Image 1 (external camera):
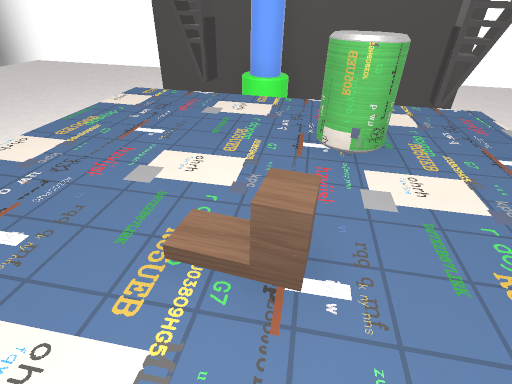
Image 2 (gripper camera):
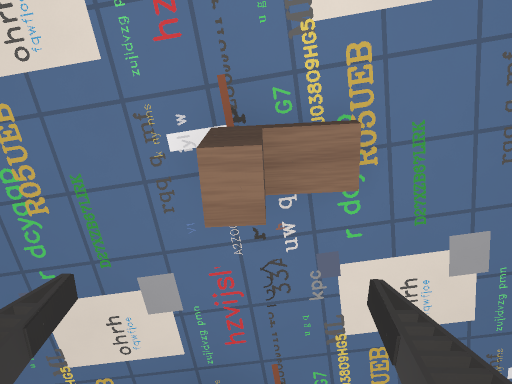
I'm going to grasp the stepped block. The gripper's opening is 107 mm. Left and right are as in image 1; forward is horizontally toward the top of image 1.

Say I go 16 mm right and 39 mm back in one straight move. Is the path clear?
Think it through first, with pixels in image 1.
Path of the gripper's tip: [310, 89] to [367, 114]
Height above the table: 94 mm to 94 mm
Nothing is in the way.
Answer: Yes
